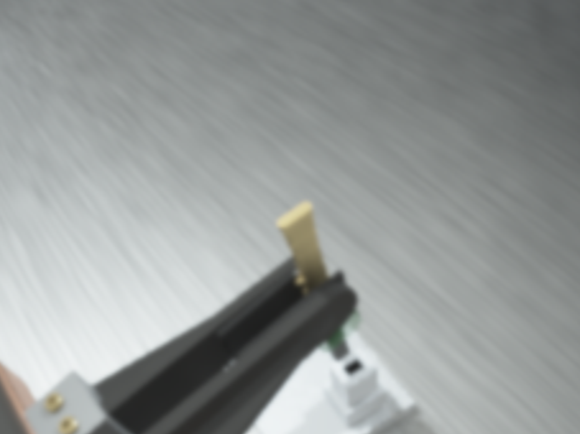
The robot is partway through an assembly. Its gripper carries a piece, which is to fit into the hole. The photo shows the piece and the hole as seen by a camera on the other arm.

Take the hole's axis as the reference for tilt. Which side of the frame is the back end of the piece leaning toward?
Left

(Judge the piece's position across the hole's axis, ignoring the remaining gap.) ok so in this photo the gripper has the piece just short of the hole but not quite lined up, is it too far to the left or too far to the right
too far to the left

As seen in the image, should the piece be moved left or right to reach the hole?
Right

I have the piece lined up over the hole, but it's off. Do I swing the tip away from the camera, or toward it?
Toward the camera.

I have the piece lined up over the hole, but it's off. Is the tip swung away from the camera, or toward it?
Away from the camera.

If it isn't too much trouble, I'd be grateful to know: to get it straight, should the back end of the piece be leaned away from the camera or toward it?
Away
